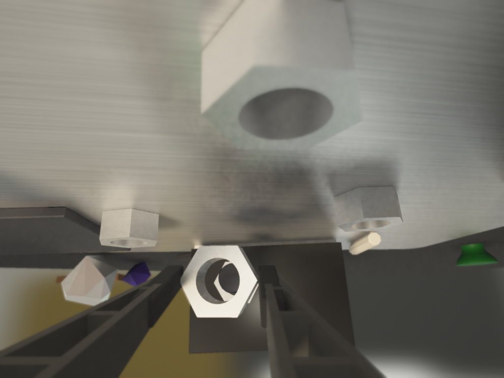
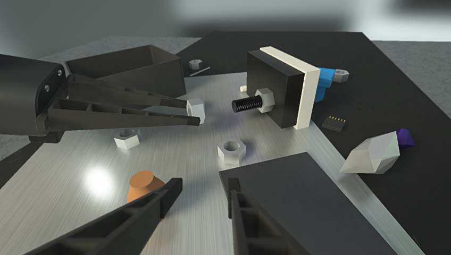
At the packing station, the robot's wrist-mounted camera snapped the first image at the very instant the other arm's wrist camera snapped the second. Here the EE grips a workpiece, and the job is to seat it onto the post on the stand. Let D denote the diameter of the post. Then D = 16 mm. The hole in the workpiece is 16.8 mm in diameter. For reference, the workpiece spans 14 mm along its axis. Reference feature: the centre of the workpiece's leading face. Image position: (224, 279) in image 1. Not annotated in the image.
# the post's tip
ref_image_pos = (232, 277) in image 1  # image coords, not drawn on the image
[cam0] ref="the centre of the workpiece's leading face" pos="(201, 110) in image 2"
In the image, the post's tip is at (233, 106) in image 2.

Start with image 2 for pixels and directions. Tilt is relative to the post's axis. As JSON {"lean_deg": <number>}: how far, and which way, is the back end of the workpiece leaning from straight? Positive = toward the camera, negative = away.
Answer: {"lean_deg": 7}
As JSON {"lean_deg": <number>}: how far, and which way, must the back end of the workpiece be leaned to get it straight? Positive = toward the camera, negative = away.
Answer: {"lean_deg": -7}
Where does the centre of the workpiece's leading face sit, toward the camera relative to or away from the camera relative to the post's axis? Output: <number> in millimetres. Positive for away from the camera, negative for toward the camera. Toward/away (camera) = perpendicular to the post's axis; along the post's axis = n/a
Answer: -1.9
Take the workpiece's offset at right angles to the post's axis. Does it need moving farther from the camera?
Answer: Yes.
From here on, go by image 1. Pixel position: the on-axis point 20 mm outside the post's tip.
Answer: (228, 274)
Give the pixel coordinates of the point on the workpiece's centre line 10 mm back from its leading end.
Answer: (219, 280)
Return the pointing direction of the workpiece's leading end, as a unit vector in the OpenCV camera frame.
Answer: [0.11, 0.25, 0.96]
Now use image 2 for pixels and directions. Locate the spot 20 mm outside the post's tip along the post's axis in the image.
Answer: (217, 110)
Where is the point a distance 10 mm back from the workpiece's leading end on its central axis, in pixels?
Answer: (192, 112)
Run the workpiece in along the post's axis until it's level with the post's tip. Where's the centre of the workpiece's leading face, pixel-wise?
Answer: (233, 103)
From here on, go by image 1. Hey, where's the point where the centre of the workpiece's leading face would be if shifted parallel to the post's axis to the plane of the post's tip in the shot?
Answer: (232, 285)
